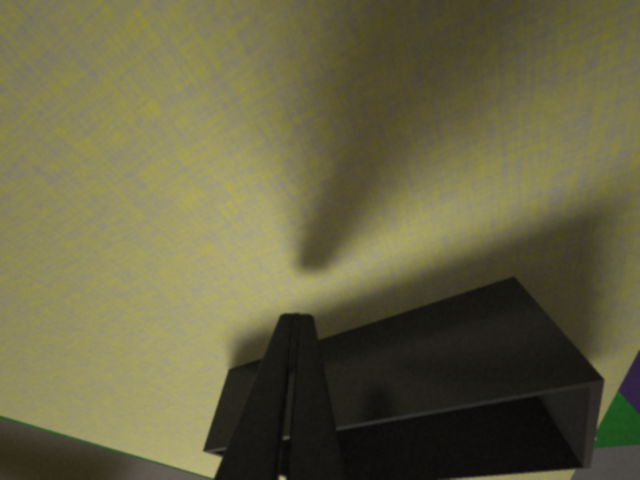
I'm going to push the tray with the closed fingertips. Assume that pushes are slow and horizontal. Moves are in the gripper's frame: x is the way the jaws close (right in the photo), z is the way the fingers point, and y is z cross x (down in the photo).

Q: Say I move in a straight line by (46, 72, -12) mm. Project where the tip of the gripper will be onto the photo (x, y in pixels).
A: (369, 383)

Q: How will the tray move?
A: It slides along with almost no turn.
